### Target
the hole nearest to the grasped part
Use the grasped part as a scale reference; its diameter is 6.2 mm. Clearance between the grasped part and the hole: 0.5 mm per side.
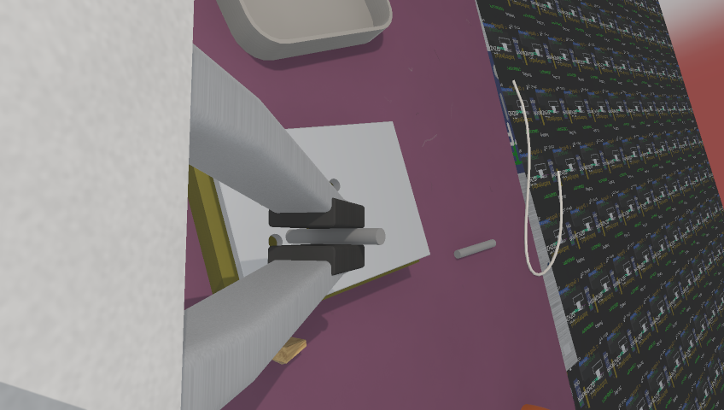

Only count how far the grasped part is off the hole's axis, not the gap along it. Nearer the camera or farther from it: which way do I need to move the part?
Farther from it.
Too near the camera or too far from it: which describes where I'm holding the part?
Too near the camera.
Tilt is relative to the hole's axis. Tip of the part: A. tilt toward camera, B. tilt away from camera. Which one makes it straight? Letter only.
B
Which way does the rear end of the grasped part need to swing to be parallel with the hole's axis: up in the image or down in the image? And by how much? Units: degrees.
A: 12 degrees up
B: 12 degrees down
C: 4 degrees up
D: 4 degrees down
A
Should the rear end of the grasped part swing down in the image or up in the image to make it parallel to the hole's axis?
up
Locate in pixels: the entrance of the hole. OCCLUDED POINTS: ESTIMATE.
[275, 241]
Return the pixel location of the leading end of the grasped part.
[290, 236]
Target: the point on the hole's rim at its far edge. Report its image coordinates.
[282, 239]
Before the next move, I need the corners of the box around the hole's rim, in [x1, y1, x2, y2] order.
[268, 233, 282, 249]
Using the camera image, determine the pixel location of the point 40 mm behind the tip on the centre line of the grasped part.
[364, 236]
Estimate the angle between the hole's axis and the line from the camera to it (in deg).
28 degrees
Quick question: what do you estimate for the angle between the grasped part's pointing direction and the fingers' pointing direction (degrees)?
68 degrees
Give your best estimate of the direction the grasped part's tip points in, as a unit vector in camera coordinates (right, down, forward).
[-0.80, 0.05, 0.60]
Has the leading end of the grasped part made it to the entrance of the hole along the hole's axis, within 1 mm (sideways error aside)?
no
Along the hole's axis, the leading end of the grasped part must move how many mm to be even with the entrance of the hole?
16.6 mm
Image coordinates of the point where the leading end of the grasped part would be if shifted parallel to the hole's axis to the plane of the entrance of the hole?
[273, 241]
